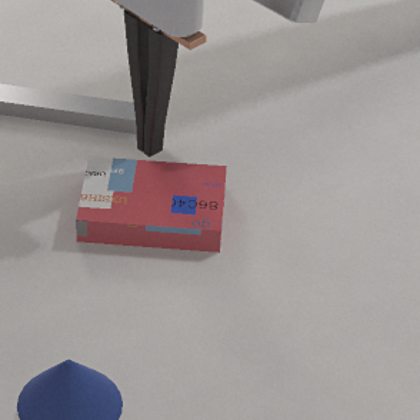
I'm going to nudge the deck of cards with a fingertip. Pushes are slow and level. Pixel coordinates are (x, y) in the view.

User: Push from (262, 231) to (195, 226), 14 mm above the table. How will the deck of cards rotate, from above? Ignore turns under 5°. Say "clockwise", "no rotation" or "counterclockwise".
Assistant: clockwise
